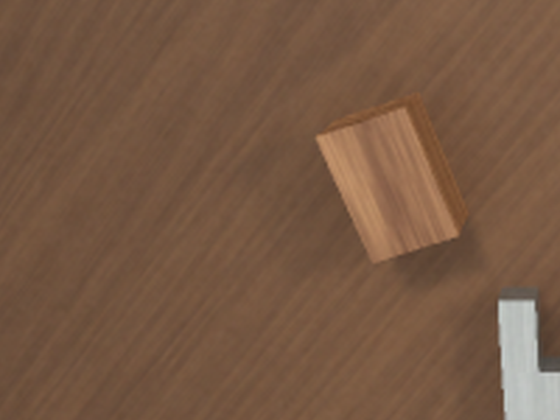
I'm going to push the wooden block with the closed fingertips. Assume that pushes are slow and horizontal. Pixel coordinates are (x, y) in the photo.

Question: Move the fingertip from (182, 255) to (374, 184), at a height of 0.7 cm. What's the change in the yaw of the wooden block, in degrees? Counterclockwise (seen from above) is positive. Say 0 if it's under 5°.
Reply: 0
